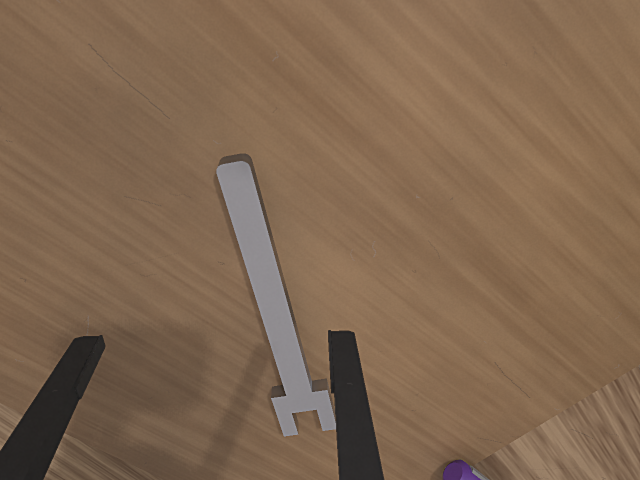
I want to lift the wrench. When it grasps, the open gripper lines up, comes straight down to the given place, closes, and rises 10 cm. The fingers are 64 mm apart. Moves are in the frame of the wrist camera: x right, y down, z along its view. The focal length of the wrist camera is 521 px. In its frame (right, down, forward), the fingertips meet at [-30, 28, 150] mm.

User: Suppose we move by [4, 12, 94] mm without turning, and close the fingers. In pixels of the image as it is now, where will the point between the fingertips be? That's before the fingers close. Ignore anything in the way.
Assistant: [264, 326]

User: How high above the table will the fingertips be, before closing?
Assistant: 4 mm

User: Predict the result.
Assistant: It's held firmly, and lifts cleanly.
